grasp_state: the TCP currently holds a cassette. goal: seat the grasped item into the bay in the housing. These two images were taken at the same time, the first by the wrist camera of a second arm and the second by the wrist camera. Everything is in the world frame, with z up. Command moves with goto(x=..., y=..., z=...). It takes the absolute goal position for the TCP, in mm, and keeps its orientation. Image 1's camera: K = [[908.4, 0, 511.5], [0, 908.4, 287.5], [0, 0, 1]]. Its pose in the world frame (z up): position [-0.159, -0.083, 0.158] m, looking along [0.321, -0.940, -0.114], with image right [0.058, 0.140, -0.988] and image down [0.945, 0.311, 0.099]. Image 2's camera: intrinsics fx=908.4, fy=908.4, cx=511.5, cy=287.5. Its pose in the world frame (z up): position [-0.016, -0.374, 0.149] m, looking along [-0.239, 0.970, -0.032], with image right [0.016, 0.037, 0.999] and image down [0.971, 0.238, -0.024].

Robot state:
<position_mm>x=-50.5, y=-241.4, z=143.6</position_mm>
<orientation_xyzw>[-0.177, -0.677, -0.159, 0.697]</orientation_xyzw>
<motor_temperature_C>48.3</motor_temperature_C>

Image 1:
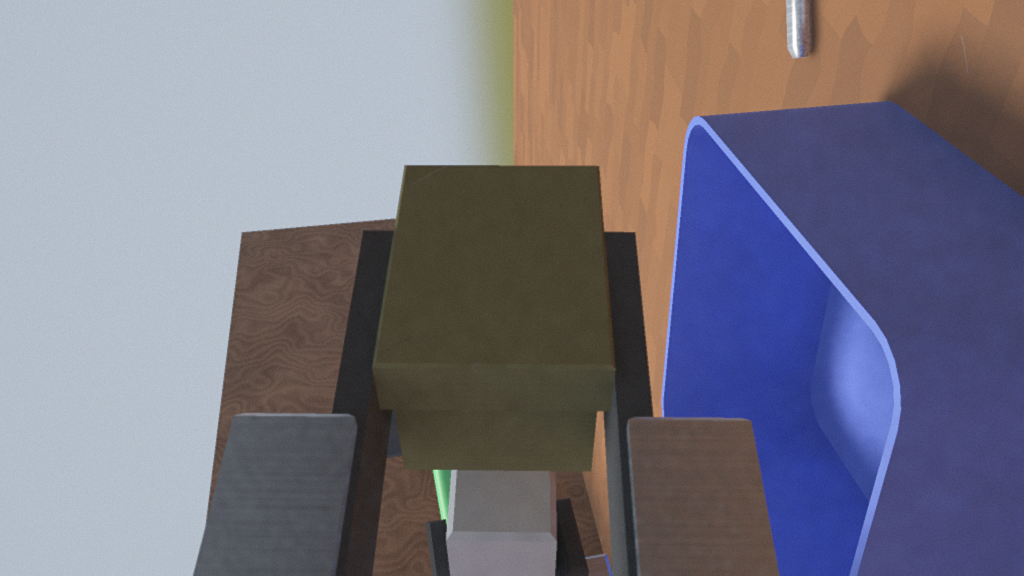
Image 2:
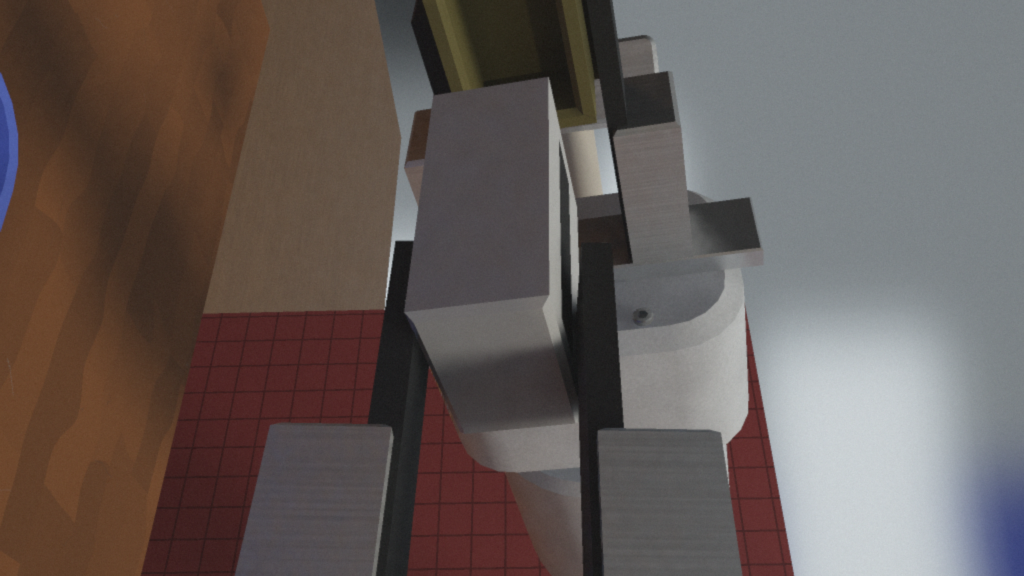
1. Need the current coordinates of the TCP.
x=-50.5, y=-241.4, z=143.6
